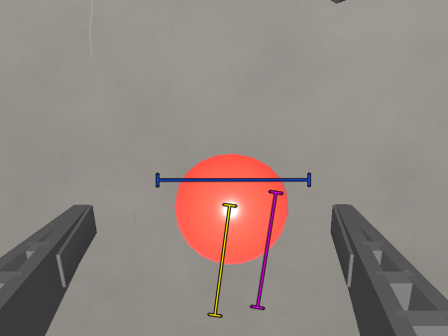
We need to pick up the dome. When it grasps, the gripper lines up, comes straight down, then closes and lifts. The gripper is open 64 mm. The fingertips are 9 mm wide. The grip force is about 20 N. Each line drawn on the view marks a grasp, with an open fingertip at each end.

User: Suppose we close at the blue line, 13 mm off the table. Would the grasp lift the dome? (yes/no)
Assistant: no
